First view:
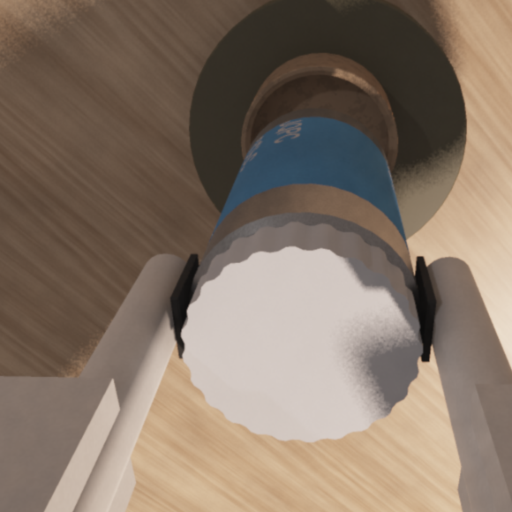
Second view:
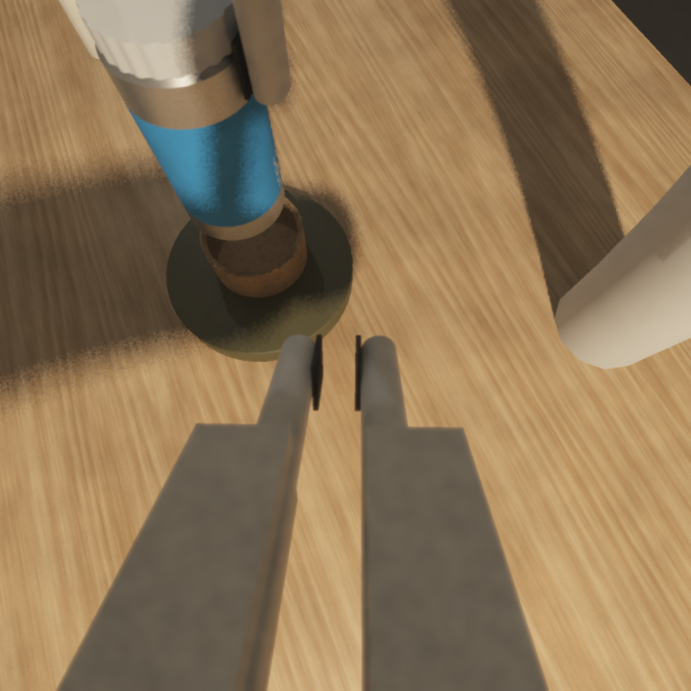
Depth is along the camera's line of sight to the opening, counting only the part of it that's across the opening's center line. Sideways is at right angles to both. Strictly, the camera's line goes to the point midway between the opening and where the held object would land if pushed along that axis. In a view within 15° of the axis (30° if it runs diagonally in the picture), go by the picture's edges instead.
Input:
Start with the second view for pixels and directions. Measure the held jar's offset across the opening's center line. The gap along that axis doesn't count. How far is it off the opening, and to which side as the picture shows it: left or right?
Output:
1.6 mm to the left

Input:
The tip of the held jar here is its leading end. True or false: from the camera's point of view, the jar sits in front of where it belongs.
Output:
True

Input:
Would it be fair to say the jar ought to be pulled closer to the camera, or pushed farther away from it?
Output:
pushed

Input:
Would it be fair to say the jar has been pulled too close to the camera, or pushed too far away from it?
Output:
pulled
